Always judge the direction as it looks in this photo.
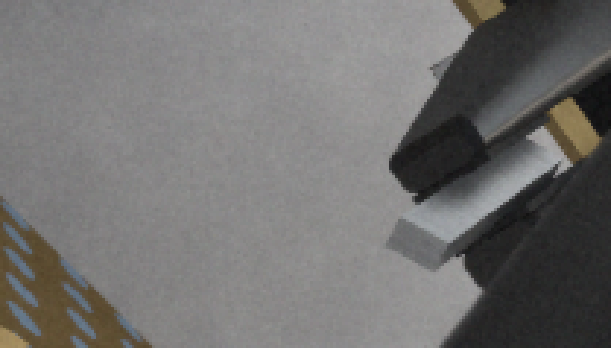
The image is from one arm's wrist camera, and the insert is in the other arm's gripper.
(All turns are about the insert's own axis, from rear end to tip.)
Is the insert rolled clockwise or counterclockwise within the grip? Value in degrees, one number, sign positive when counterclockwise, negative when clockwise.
26
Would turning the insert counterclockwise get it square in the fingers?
no
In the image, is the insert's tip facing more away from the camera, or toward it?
toward
